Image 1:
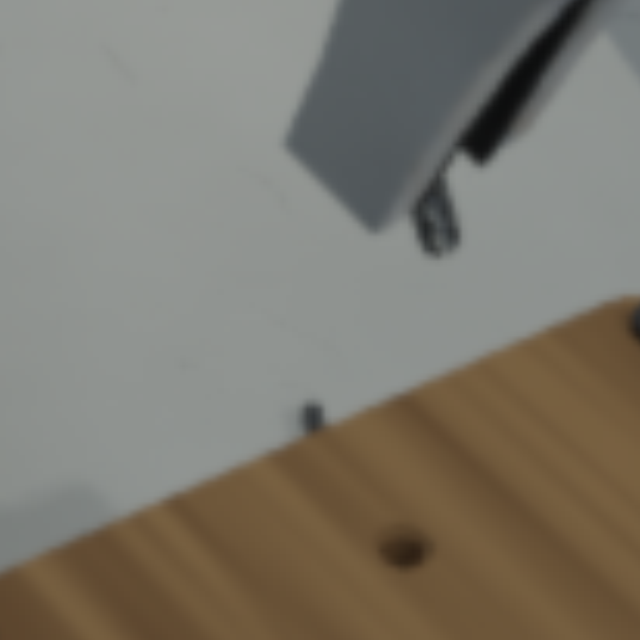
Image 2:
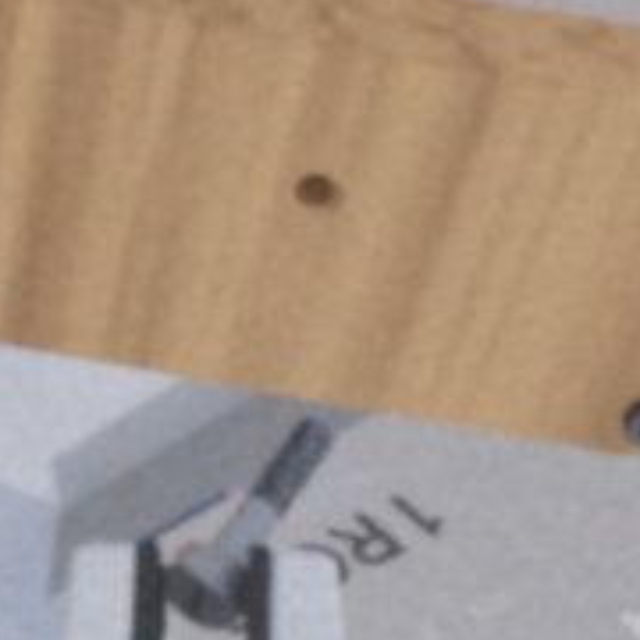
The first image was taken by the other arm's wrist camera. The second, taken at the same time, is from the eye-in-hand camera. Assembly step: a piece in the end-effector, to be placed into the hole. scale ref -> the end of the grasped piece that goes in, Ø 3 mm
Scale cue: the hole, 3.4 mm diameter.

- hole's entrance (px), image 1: [403, 546]
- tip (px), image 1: [440, 239]
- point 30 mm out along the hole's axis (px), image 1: [461, 245]
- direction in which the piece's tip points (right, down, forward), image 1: [0.22, 0.33, 0.92]
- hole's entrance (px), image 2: [315, 195]
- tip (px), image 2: [317, 432]
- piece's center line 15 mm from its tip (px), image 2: [210, 581]
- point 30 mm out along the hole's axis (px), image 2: [317, 455]
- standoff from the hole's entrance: 29 mm
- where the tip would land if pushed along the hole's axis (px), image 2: [315, 178]
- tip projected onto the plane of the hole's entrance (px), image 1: [385, 534]
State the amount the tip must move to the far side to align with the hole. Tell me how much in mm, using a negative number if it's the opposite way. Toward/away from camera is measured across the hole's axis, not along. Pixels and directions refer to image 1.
-1
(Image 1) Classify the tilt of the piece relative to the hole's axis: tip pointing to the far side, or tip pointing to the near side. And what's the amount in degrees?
far side, 25°
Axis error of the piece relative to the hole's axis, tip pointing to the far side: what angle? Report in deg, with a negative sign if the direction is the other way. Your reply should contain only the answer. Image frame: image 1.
25
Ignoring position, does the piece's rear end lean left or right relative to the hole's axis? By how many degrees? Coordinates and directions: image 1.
left, 12°
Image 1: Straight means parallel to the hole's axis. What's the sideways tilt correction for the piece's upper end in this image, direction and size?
Right, 12°
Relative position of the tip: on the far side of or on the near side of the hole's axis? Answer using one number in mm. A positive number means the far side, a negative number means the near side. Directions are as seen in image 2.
-2
